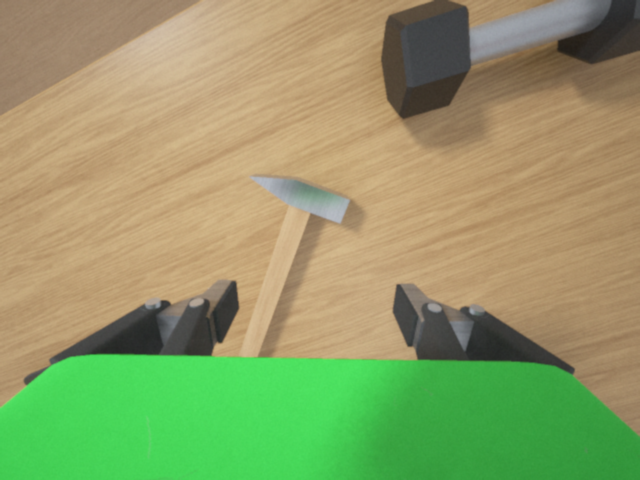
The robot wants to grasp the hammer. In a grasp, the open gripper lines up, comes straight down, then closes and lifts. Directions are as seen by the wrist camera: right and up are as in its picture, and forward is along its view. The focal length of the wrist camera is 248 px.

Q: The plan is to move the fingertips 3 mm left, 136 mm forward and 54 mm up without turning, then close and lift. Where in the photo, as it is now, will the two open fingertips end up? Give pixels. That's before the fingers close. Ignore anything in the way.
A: (280, 209) and (349, 211)

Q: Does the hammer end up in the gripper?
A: Yes.
